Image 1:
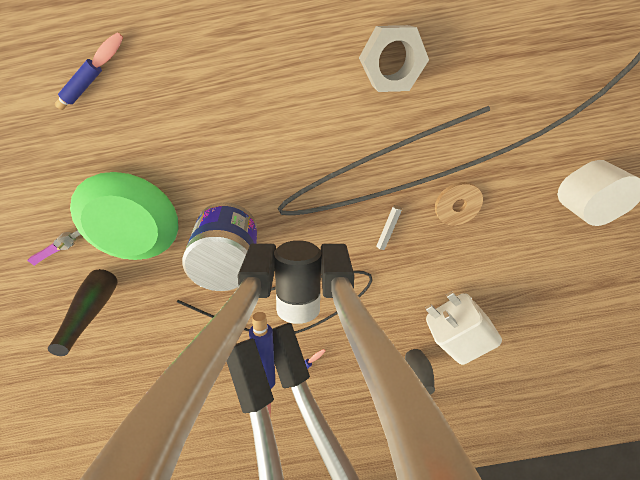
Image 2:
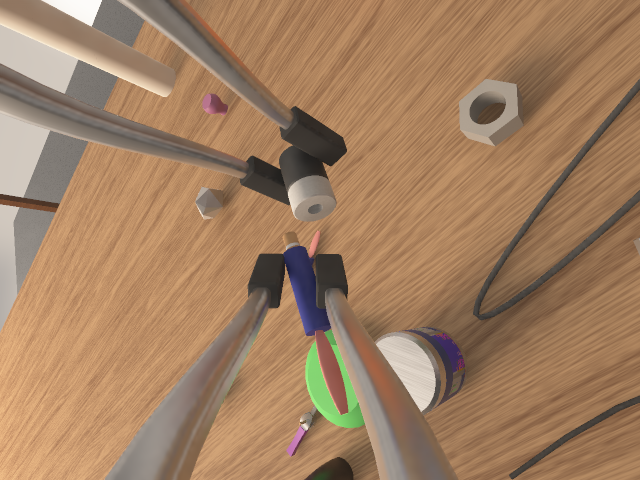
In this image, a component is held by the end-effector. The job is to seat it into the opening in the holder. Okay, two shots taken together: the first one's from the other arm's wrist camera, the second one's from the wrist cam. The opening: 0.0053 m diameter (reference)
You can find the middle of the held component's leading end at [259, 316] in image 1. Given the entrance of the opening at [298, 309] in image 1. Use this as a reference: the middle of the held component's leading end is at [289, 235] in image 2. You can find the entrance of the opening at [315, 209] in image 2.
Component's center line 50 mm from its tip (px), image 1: [267, 405]
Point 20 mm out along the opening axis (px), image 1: [298, 352]
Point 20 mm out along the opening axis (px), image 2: [332, 261]
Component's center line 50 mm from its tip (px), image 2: [334, 381]
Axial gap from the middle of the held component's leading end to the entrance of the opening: 2.0 mm
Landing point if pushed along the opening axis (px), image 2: [288, 230]
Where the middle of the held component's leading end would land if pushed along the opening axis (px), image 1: [258, 311]
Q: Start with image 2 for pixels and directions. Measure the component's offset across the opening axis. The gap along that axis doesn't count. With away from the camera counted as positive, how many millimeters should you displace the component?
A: -8.0 mm
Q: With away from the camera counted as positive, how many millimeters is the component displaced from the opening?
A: 8.0 mm
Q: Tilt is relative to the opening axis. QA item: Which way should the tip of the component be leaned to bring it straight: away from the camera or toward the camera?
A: The tip should be leaned 2° away from the camera.
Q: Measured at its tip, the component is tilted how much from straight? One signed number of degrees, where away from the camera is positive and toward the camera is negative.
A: -2°
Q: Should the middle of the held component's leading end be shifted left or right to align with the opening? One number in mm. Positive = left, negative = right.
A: -11.0
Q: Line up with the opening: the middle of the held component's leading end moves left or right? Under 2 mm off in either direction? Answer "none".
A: Right
